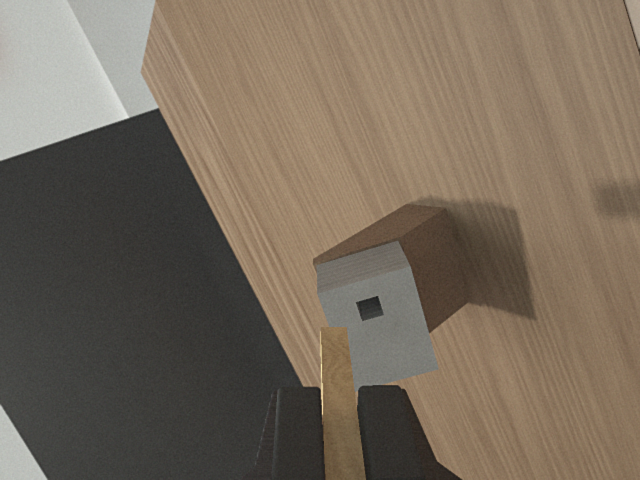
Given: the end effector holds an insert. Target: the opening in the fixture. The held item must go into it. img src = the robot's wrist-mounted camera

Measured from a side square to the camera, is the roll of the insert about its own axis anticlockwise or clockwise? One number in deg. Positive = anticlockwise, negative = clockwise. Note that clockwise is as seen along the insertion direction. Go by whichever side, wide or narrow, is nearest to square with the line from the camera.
-5
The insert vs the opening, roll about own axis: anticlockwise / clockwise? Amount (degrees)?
Clockwise, 18°
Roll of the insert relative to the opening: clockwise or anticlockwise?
Clockwise
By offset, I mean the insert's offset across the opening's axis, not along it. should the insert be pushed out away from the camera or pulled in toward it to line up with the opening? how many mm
pushed out away from the camera, 11.6 mm
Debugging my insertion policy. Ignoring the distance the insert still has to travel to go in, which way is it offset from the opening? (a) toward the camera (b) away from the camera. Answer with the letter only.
a
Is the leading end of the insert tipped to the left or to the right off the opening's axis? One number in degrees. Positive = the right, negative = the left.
0
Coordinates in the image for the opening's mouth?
(369, 308)
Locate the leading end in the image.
(333, 338)
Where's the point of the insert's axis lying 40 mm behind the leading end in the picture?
(341, 450)
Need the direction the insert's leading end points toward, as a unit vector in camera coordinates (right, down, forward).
[-0.01, -0.36, 0.93]
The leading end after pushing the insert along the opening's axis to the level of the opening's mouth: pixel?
(329, 285)
